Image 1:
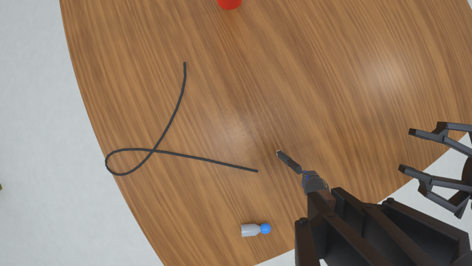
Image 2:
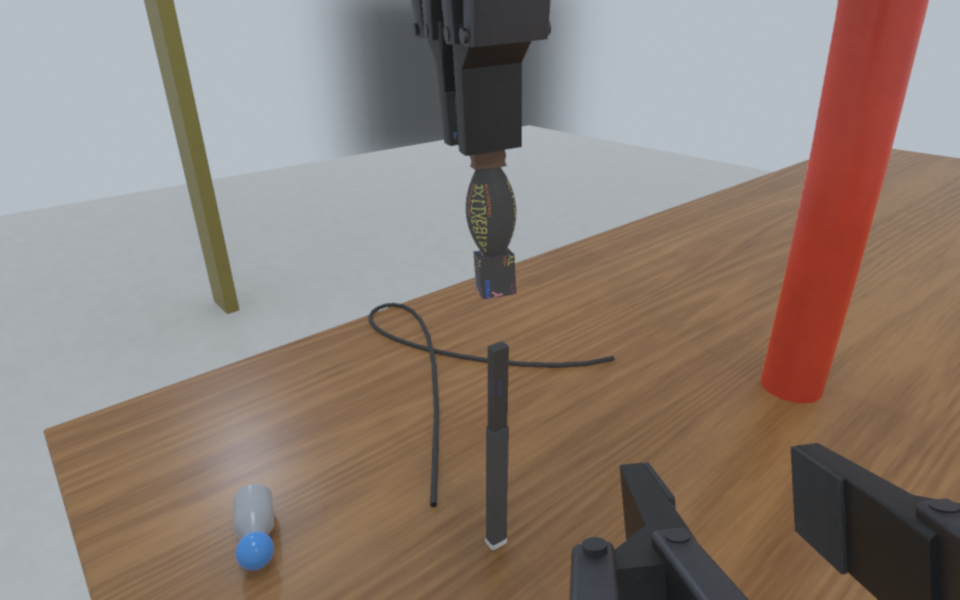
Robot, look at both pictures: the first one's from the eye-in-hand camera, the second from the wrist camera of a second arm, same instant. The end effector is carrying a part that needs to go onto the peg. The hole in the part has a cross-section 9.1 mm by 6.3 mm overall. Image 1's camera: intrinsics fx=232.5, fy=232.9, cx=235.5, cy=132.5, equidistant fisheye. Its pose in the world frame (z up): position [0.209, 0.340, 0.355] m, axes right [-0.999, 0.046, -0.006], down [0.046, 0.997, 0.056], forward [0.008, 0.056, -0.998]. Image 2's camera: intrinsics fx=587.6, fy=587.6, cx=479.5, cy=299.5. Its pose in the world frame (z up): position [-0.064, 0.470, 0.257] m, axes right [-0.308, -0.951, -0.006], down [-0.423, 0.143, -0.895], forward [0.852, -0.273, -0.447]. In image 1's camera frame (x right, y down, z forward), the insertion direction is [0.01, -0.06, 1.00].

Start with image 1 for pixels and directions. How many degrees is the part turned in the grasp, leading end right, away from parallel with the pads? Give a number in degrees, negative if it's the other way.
6
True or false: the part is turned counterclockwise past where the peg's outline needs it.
False
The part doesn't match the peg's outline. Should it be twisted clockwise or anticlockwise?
anticlockwise
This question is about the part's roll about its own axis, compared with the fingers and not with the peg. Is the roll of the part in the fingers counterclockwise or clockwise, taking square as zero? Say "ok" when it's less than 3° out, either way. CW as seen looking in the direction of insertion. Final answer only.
clockwise
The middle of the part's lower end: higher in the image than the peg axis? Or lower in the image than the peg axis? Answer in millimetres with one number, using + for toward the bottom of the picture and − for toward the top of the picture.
1.5
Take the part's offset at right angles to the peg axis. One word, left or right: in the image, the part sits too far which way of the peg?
right
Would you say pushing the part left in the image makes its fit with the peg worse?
No
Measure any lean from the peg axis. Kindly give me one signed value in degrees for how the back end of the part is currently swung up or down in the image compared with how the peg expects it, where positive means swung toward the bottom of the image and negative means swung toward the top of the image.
+2°
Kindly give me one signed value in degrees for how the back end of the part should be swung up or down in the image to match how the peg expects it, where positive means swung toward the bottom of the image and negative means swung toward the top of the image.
-2°
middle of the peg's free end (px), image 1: x=299, y=170
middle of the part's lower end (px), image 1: x=308, y=177
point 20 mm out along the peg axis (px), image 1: x=304, y=174
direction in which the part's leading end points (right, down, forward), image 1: [0.10, -0.09, 0.99]
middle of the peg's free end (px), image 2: x=498, y=346
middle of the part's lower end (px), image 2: x=496, y=292
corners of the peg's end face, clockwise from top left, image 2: x=486, y=346, x=502, y=340, x=509, y=346, x=493, y=351
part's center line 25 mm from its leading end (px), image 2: x=492, y=234
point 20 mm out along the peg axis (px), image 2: x=498, y=306
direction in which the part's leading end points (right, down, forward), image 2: [0.07, 0.93, 0.37]
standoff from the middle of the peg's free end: 27.4 mm
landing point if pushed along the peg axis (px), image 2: x=495, y=348
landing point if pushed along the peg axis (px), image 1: x=300, y=171
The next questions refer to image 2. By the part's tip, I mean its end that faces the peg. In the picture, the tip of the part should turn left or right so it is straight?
left
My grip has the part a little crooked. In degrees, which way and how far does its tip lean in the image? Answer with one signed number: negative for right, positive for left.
-4°
